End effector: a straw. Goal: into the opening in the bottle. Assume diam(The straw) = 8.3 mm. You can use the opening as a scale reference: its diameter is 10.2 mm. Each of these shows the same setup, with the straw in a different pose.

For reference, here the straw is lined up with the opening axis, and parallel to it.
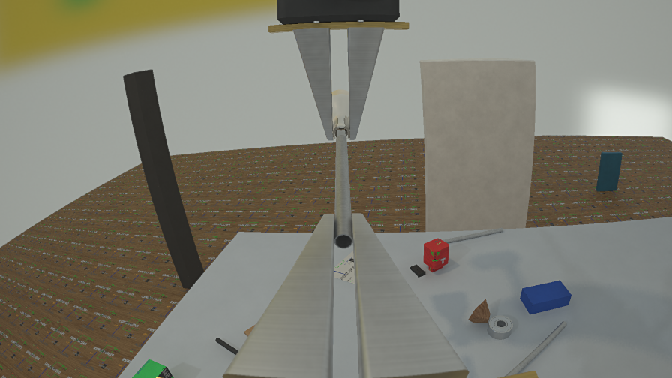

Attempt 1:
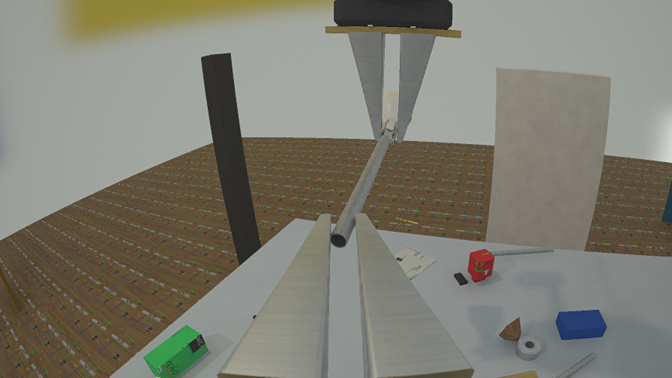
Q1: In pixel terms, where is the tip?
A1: [384, 140]
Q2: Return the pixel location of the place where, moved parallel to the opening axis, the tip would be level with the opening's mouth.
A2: [388, 129]

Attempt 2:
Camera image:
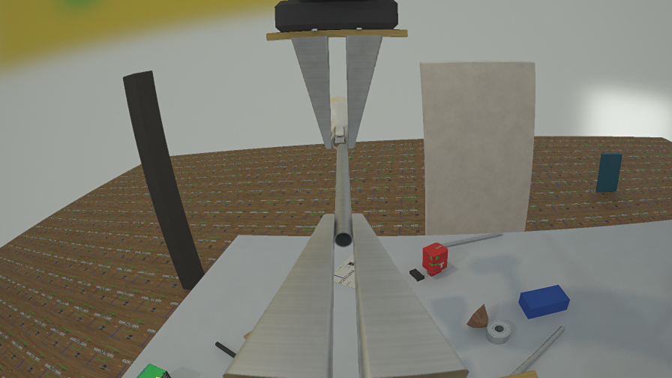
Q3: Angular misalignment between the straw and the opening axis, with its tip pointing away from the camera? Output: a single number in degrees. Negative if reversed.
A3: 4
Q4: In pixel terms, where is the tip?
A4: [342, 148]
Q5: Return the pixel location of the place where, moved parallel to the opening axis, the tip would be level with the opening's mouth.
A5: [342, 143]

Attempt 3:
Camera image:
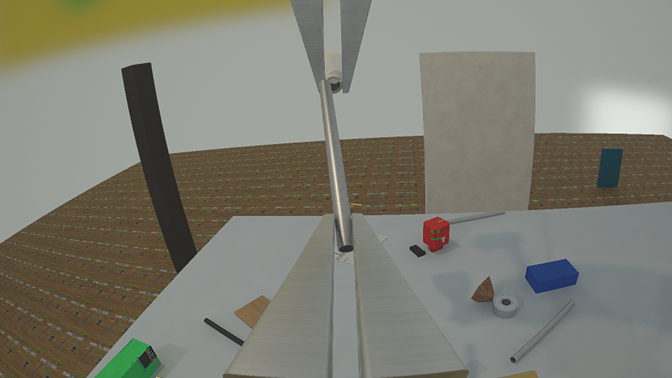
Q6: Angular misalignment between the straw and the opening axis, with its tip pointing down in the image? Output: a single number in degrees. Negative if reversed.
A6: -24
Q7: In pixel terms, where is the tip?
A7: [324, 84]
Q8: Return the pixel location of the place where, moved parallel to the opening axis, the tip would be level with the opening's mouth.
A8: [326, 77]

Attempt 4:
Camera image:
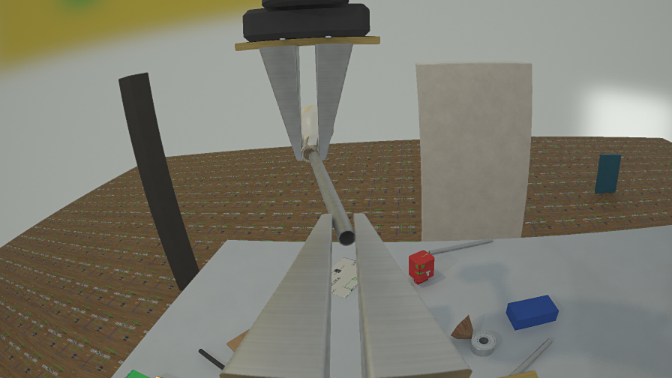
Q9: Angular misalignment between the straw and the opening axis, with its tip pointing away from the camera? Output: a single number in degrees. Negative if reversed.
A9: 9
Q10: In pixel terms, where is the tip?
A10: [314, 156]
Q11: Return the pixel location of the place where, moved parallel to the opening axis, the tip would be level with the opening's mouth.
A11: [314, 155]

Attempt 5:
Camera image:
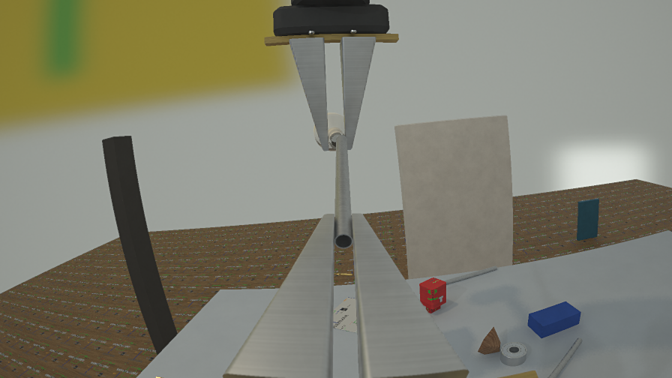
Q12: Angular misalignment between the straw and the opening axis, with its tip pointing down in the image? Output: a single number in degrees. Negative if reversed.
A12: -13
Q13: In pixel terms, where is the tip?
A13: [341, 139]
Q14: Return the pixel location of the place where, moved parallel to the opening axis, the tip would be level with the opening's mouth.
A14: [340, 138]

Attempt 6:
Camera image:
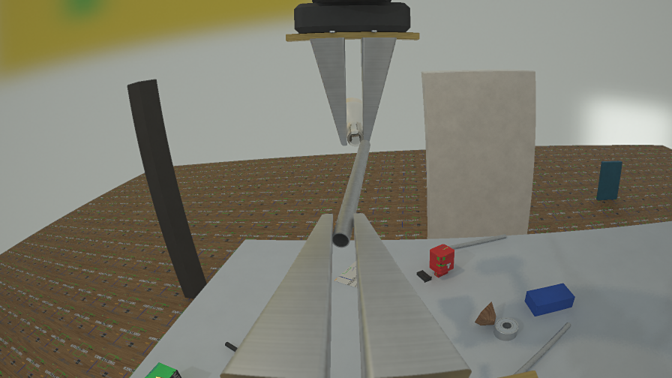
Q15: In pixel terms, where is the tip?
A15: [365, 144]
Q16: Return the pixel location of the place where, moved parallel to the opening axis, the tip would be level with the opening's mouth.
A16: [362, 134]

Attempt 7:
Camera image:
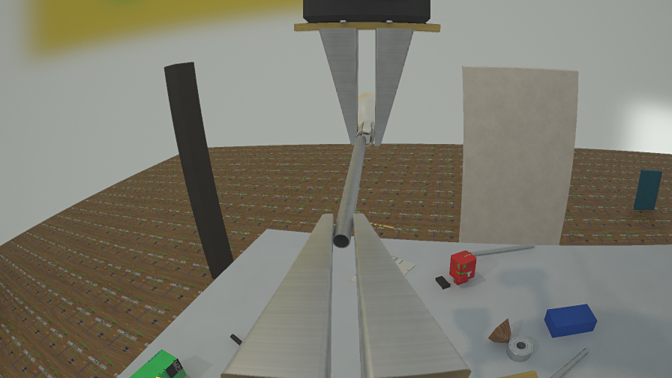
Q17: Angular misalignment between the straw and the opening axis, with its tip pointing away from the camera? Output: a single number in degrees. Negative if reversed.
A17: 0
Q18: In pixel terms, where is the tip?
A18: [360, 140]
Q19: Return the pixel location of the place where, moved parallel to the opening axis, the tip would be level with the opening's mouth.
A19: [361, 139]
